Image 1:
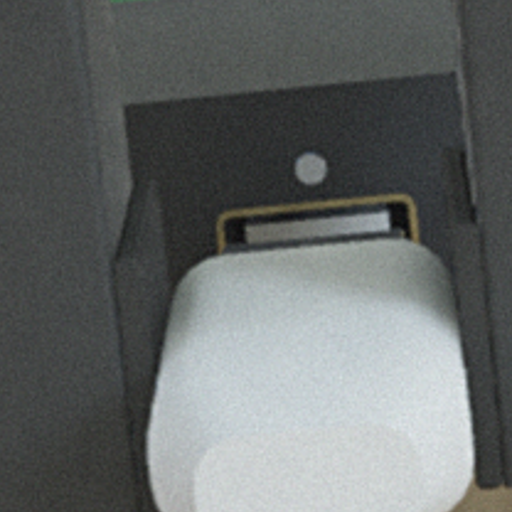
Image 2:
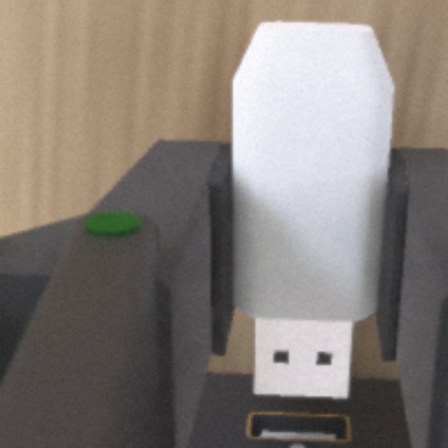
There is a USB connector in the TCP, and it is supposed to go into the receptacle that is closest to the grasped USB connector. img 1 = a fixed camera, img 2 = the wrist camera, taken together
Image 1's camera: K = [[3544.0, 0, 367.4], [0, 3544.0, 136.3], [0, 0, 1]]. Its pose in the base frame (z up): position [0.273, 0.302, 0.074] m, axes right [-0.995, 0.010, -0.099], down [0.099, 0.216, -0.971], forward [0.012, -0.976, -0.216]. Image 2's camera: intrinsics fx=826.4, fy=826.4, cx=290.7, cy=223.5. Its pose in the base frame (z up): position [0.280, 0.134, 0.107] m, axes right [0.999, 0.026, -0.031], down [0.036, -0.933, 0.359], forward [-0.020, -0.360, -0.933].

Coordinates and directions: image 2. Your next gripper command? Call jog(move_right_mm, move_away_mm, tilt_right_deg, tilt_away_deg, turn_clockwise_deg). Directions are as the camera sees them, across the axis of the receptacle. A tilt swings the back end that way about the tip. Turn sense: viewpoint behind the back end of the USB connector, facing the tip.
jog(-0.2, -0.1, 0, 0, 0)
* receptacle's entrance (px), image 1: [319, 245]
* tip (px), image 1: [315, 268]
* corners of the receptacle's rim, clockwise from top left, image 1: [221, 217], [408, 199], [415, 272], [230, 291]
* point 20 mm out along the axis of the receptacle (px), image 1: [317, 324]
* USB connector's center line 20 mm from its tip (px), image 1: [313, 354]
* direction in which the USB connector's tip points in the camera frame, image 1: [-0.01, -0.22, 0.98]
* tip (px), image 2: [301, 387]
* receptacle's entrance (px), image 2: [298, 426]
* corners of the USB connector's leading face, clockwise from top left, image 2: [256, 376], [347, 380], [349, 399], [253, 395]
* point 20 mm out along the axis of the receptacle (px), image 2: [303, 288]
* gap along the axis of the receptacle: 5.9 mm
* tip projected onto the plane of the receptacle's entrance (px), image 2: [300, 426]
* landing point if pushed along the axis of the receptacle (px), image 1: [316, 247]
